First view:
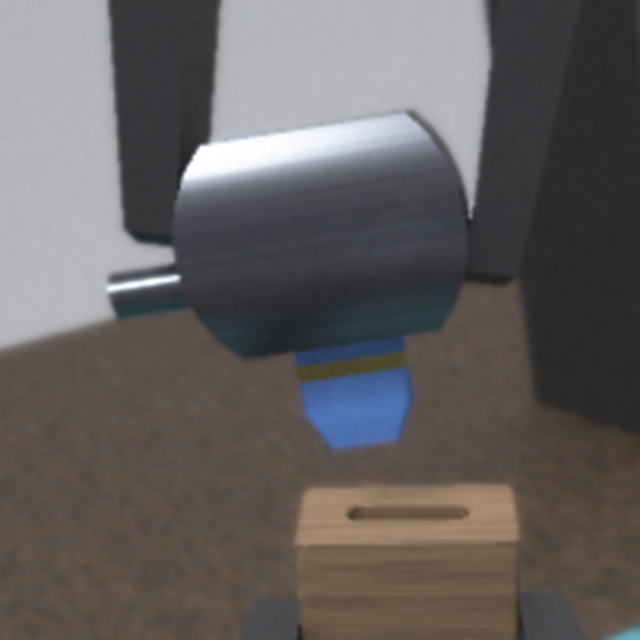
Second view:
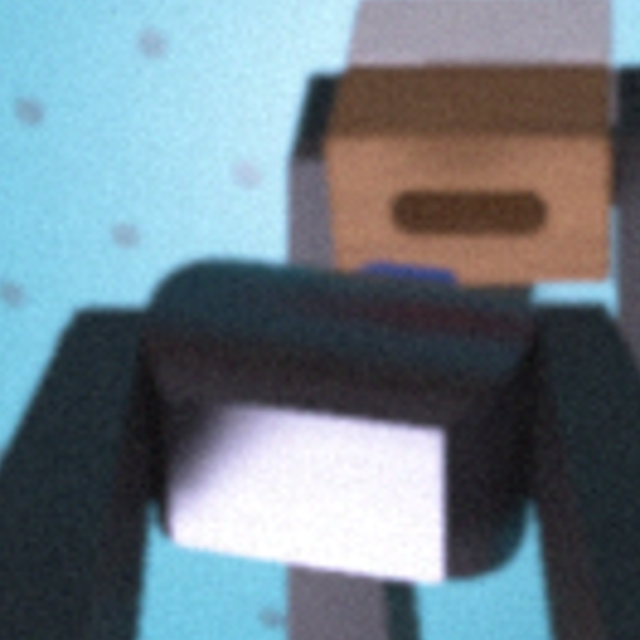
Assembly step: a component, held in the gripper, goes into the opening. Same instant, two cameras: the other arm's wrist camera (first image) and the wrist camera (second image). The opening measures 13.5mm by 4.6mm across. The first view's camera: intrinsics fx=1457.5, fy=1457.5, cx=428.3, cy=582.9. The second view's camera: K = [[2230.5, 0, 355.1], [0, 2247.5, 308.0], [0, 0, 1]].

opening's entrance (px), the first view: [408, 511]
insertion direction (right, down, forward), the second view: [0.11, -0.59, 0.80]
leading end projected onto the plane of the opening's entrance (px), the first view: [369, 513]
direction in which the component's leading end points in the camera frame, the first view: [0.16, 0.93, 0.33]
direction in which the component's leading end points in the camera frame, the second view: [0.25, -0.48, 0.84]
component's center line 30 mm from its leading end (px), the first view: [315, 157]
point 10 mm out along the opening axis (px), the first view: [406, 426]
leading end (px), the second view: [411, 274]

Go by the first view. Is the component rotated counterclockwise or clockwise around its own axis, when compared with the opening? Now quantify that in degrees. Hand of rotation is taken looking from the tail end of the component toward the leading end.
clockwise, 2 degrees
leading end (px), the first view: [366, 441]
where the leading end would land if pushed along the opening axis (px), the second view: [419, 217]
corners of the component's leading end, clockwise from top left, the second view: [367, 259], [455, 269], [455, 289], [367, 279]

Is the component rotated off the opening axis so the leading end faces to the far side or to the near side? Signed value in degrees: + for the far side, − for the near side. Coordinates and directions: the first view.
-7

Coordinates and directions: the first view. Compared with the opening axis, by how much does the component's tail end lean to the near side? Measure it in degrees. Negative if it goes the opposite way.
-7
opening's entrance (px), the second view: [469, 213]
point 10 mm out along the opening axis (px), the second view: [461, 280]

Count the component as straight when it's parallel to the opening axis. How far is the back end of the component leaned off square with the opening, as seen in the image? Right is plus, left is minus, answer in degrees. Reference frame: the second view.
-9°
